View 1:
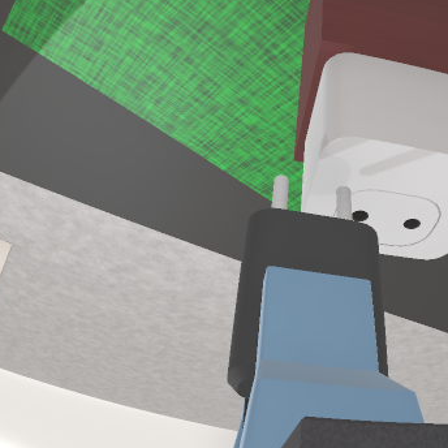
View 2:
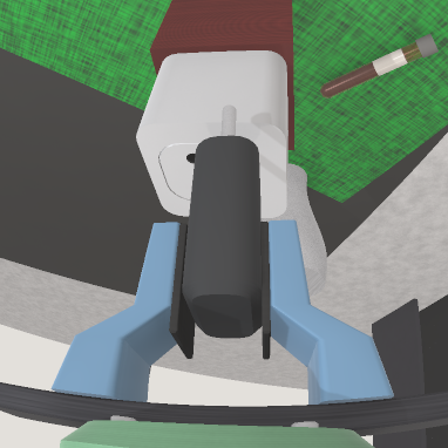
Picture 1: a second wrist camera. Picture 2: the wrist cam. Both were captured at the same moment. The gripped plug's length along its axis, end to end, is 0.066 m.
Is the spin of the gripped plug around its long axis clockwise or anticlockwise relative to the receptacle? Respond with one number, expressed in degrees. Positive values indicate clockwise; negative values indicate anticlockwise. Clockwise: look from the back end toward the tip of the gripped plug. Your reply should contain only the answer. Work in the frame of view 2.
+2

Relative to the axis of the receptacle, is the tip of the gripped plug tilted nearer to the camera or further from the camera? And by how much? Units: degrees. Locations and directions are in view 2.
further, 1°

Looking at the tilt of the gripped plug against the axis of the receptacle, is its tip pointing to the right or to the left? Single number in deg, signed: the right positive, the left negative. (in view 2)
-4

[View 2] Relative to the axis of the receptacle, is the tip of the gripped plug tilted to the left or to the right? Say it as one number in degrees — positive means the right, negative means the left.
-4

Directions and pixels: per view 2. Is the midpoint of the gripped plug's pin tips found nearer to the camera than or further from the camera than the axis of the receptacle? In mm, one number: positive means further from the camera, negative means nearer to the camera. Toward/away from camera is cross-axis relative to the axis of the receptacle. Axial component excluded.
-32

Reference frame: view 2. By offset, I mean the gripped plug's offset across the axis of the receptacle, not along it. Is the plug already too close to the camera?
Yes

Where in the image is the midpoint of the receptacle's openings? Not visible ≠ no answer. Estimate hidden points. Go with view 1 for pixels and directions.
(386, 220)

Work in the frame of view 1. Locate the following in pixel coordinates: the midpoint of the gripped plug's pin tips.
(312, 184)

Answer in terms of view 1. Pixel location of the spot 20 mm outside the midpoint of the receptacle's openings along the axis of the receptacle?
(389, 269)

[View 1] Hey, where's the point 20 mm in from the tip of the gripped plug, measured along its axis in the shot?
(311, 235)

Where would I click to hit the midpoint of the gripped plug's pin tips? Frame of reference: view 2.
(231, 130)

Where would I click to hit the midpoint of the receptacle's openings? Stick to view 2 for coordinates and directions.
(198, 174)

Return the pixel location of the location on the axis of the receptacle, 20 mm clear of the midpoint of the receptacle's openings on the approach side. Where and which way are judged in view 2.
(190, 216)

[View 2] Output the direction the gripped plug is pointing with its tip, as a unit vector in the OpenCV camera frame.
[0.03, -0.78, 0.62]

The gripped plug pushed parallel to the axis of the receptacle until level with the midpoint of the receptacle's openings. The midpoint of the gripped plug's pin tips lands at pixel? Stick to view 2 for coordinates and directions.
(232, 121)

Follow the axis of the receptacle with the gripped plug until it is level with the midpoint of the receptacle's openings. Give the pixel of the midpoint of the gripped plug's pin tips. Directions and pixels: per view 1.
(313, 174)

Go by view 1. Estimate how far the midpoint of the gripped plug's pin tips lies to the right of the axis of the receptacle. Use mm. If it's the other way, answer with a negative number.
-23

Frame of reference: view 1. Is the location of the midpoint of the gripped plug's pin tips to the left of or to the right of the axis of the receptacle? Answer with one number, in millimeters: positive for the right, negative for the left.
-23

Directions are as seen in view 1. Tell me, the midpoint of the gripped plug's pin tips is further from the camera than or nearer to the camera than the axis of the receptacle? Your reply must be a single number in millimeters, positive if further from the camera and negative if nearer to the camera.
-24

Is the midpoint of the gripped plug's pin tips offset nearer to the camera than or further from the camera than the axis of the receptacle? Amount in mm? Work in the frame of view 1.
nearer, 24 mm
